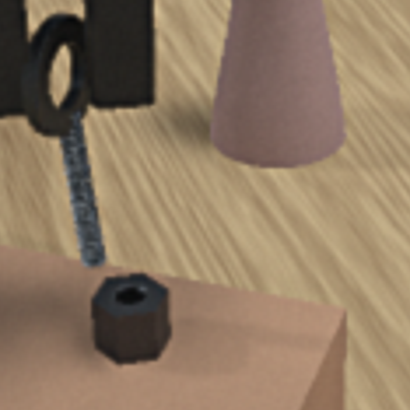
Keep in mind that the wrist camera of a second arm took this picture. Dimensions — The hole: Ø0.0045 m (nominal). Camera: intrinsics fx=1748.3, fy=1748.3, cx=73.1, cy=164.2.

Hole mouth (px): (129, 294)
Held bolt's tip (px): (94, 261)
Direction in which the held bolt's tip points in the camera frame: [0.15, 0.84, 0.52]
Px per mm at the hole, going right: 6.7
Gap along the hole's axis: 1 mm
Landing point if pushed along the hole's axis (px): (94, 265)

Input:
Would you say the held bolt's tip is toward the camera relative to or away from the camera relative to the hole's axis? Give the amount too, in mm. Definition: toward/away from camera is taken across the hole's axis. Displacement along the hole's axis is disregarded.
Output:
Away, 8 mm

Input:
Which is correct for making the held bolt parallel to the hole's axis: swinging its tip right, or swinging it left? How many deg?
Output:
Left, 5°
